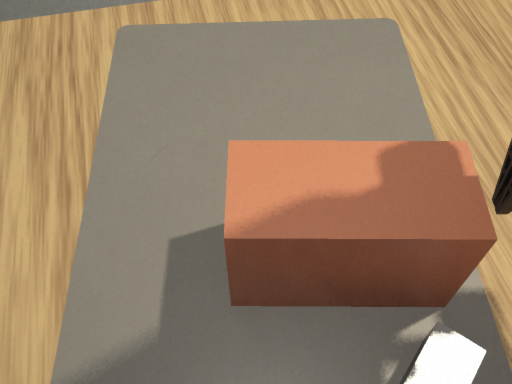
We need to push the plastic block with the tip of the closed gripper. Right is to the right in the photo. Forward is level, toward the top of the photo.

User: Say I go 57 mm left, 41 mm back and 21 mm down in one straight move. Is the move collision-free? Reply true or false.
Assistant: false
